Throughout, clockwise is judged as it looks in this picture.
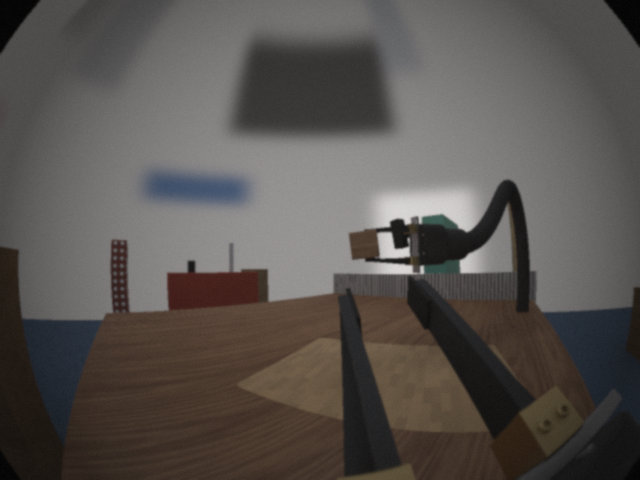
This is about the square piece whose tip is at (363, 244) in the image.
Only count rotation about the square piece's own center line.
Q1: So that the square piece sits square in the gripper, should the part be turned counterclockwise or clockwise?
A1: Clockwise

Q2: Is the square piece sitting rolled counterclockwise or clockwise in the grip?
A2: Counterclockwise
